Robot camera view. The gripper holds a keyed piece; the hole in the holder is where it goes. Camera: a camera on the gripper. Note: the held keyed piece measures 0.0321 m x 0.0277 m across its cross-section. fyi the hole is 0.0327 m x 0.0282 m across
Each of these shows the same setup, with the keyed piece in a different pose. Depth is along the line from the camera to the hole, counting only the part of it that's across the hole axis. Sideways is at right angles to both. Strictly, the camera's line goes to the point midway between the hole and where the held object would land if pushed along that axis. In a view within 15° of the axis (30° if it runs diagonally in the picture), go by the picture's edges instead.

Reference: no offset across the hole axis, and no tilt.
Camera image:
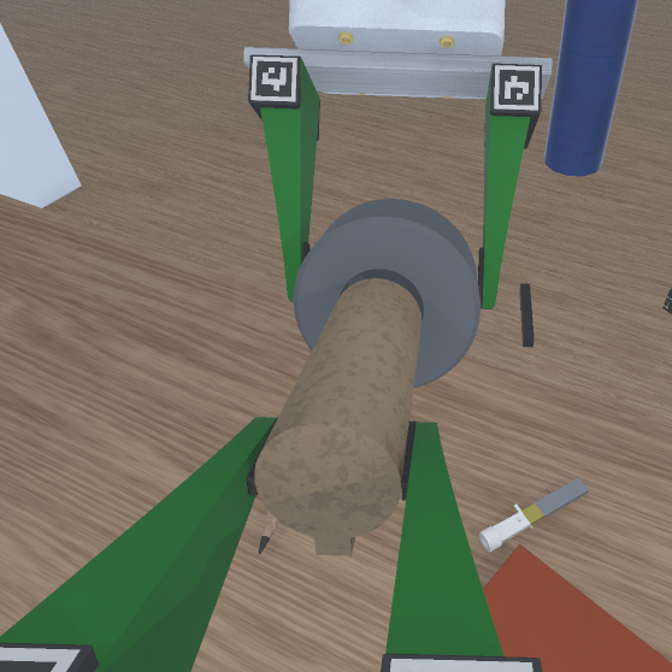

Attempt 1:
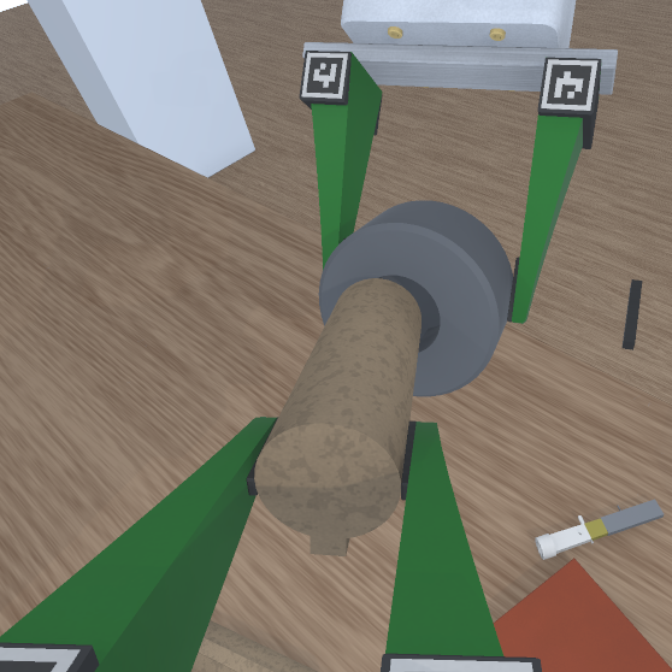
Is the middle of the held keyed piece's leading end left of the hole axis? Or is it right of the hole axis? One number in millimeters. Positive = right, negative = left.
-4.1
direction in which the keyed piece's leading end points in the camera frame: [0.01, -0.44, 0.90]

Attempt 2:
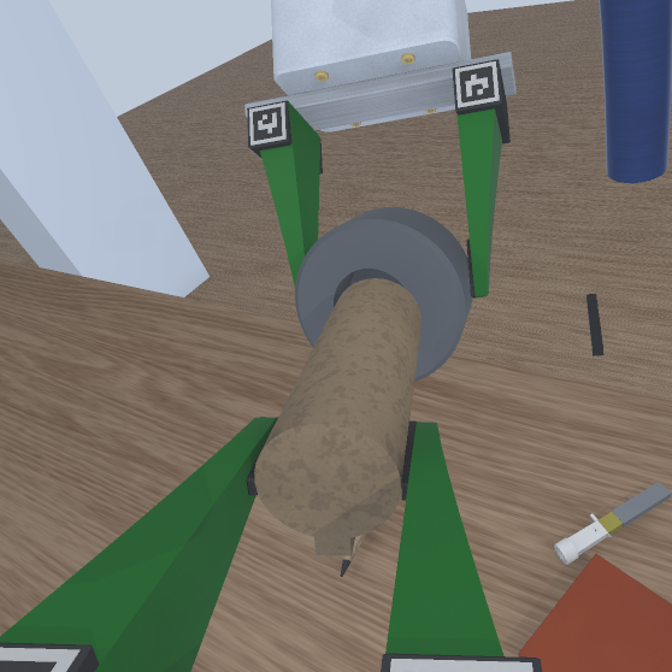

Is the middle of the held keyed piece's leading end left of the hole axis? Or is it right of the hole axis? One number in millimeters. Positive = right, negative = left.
7.6
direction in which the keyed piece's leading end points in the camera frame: [0.01, -0.44, 0.90]

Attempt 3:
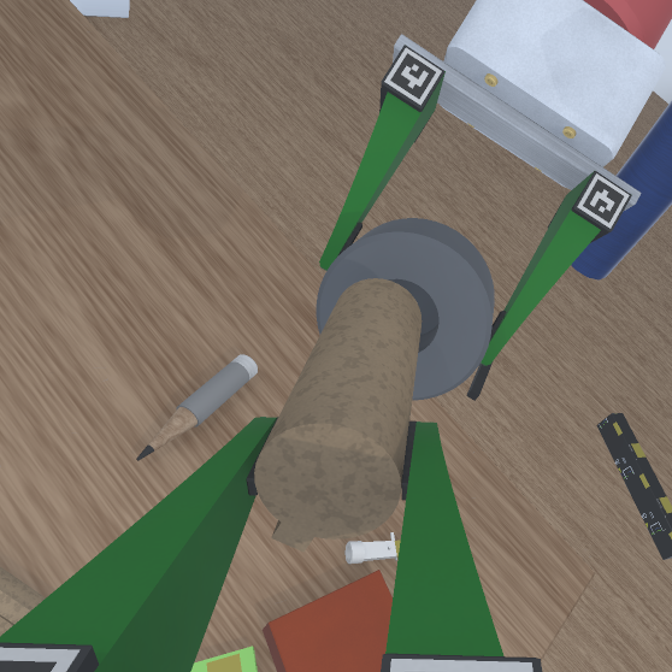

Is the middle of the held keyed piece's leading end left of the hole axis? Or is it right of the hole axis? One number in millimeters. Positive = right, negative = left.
-3.2
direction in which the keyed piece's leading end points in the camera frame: [0.01, -0.44, 0.90]

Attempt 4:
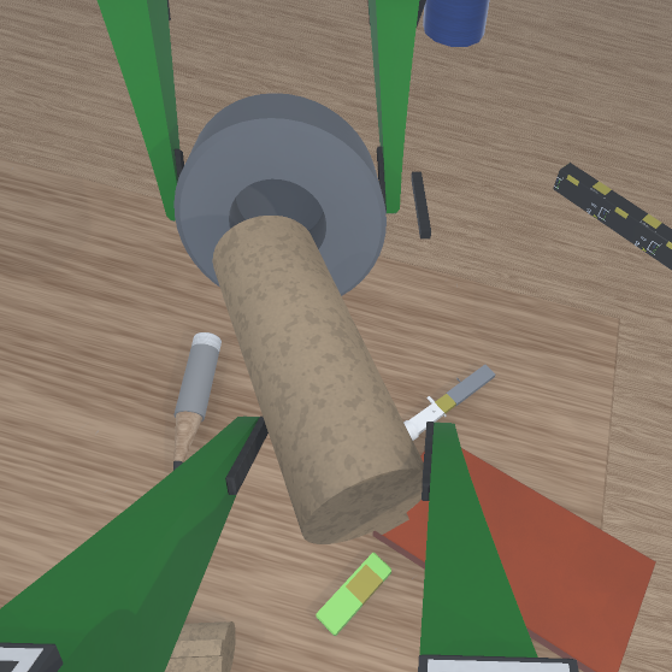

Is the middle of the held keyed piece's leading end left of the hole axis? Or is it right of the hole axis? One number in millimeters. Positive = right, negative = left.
-2.7
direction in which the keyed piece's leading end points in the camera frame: [-0.44, -0.73, 0.52]

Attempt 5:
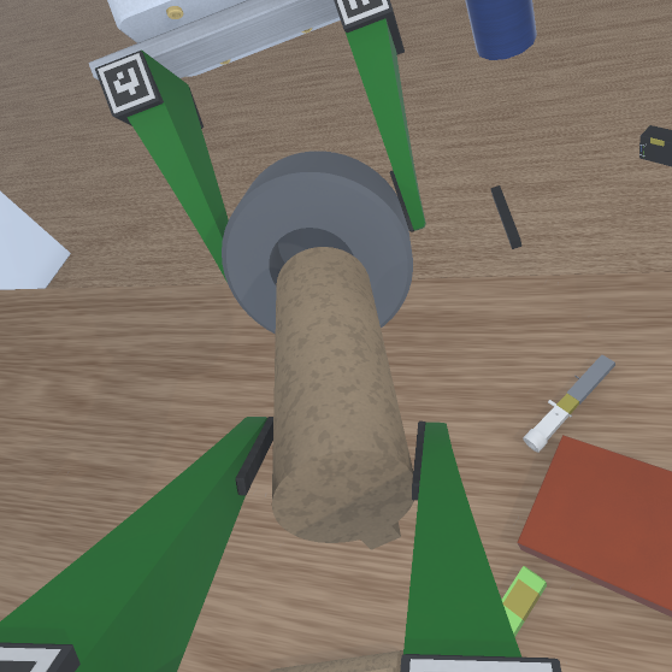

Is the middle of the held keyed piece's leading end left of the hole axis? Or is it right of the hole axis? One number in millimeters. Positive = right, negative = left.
4.4
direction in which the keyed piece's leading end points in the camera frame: [-0.22, -0.61, 0.76]

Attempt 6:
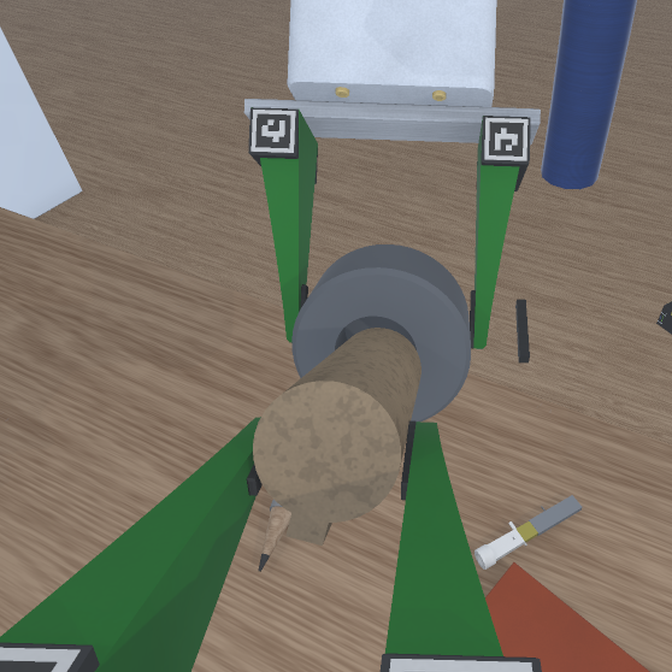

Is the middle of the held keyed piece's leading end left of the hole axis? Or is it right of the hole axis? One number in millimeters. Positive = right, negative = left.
2.3
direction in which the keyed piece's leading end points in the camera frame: [0.00, -0.16, 0.99]

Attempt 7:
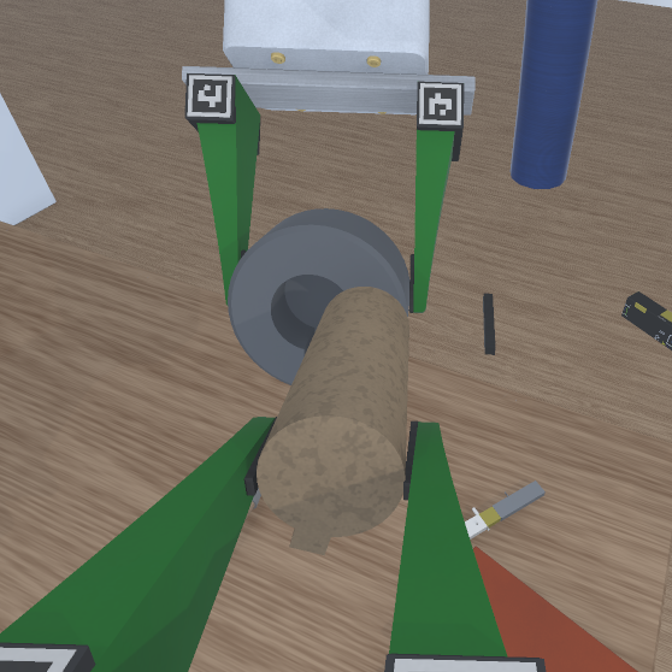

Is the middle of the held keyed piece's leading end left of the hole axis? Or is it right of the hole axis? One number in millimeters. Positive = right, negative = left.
17.8
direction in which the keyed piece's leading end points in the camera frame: [-0.05, -0.40, 0.92]
